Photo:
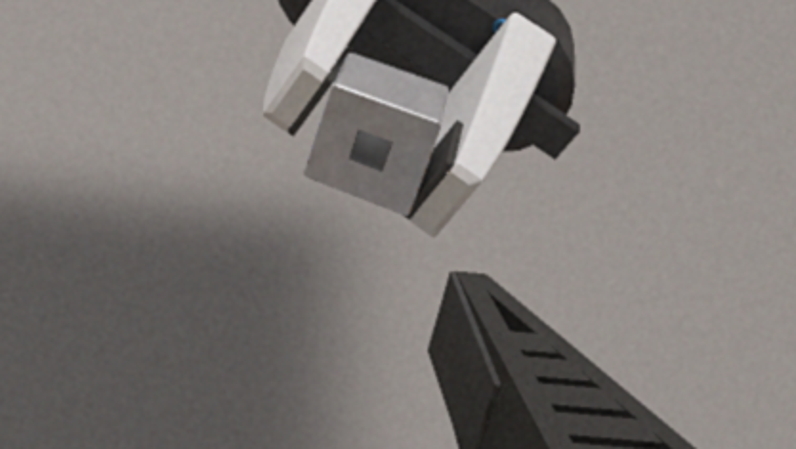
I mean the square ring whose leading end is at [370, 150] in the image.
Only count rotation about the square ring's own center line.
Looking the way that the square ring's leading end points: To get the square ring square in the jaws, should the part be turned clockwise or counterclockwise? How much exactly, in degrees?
Counterclockwise, 16.2 degrees

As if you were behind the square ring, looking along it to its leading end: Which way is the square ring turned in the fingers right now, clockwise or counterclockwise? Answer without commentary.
Clockwise

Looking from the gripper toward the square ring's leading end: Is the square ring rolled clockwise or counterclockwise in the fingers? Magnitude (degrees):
Clockwise, 16.2 degrees

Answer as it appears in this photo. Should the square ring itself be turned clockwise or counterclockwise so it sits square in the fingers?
Clockwise
